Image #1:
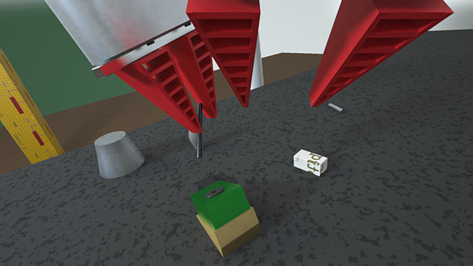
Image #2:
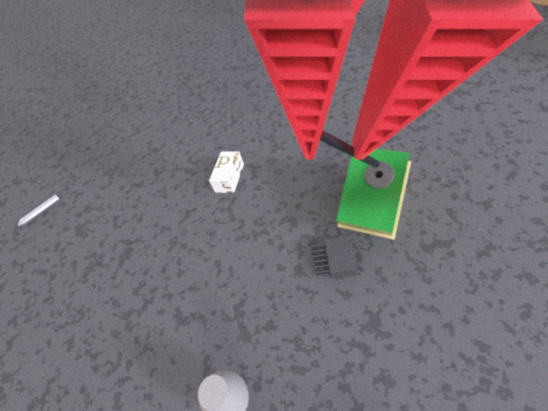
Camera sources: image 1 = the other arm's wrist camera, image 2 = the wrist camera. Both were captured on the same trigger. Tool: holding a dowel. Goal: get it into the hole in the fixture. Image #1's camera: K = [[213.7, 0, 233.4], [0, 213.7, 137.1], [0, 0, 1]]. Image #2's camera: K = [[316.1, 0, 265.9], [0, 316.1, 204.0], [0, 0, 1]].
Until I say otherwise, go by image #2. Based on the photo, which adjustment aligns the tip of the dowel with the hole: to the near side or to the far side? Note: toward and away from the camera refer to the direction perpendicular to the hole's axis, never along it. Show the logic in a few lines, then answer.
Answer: Image #2: tip at [375, 164], hole at [378, 174]
Image #1: tip at [199, 157], hole at [213, 191]
Let g be the gap along the axis, d the offset away from image #2's camera, and s the offset to the right in image #2
s ≈ -1.0 mm
In image #2 it looks 5.2 mm out along the axis: 0.27 g + 0.96 d + 0.01 s = 5.2
In image #1 it looks 29.2 mm out along the axis: 0.96 g - 0.23 d - 0.14 s = 29.2
Solving: g = 29.6 mm, d = -2.9 mm
Answer: far side

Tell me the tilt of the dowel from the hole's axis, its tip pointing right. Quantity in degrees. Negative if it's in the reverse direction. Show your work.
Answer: Tip at [375, 164]
30 mm back along its center line: [341, 145]
If it were straight, that would be at [373, 141]
The difference has a component of 32.5 px left
At about 2.54 px/mm, that's 32.5 / 2.54 = 12.8 mm
Its tail end leans asin(12.8 / 30) = 25° that way, so its tip points right
Answer: 25
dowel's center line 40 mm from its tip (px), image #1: [199, 110]
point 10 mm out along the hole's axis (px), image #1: [209, 180]
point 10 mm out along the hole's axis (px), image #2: [378, 169]
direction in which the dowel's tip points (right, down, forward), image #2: [0.72, 0.17, 0.68]
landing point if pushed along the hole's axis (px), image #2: [377, 179]
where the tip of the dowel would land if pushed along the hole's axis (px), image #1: [212, 191]
